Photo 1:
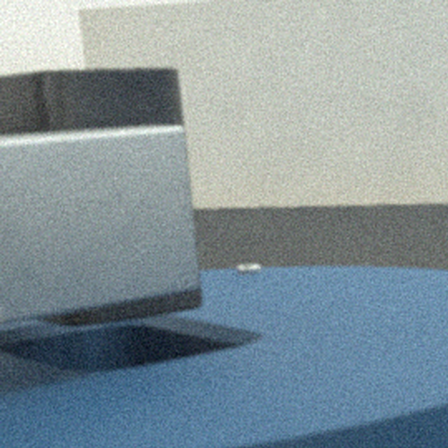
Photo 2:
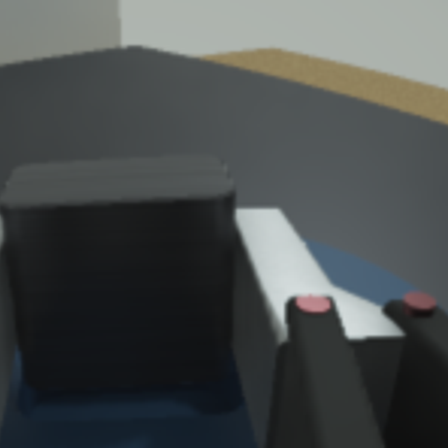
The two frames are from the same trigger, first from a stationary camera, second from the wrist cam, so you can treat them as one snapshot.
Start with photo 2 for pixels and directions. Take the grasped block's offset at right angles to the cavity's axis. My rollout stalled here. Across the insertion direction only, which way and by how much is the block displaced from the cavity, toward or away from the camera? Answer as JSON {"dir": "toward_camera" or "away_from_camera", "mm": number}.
{"dir": "toward_camera", "mm": 3.3}
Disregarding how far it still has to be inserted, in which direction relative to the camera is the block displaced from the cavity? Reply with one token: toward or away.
toward
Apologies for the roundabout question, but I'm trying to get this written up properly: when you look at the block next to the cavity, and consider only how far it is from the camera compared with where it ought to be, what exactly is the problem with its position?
It's too close to the camera
